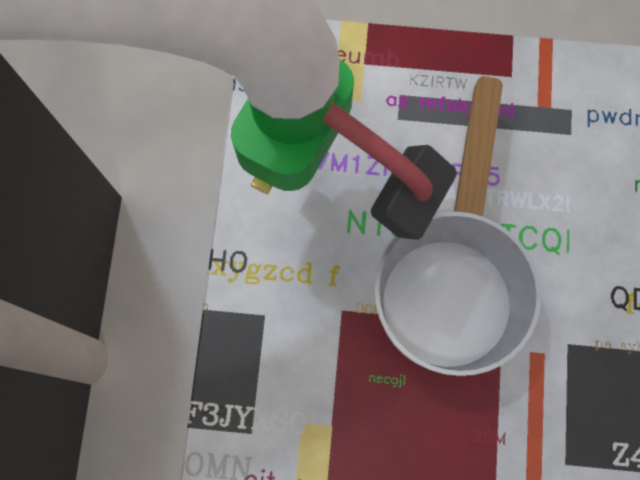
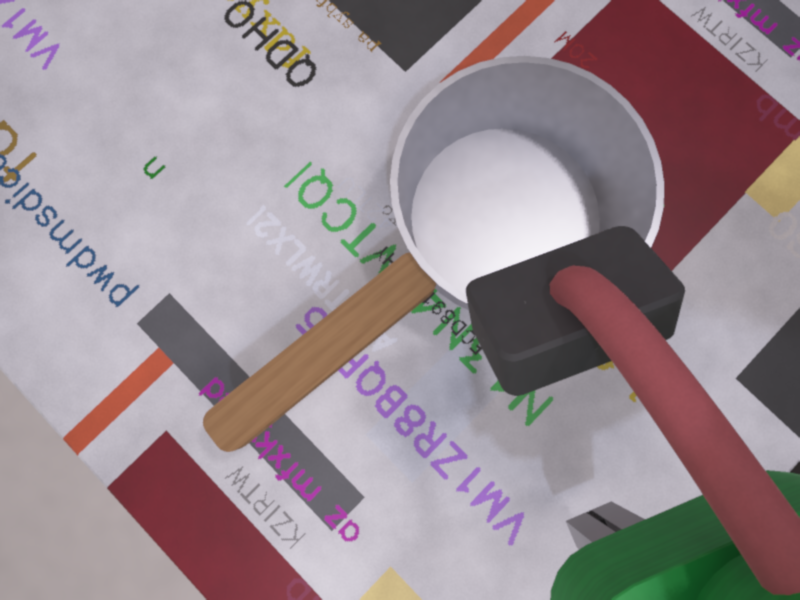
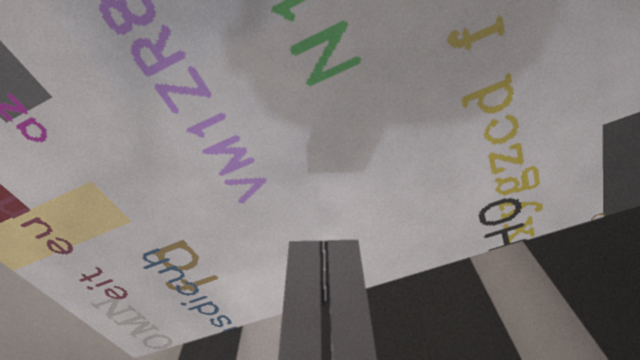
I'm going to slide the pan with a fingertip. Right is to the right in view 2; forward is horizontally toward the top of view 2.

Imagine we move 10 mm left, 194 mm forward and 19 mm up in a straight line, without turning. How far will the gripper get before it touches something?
About 95 mm
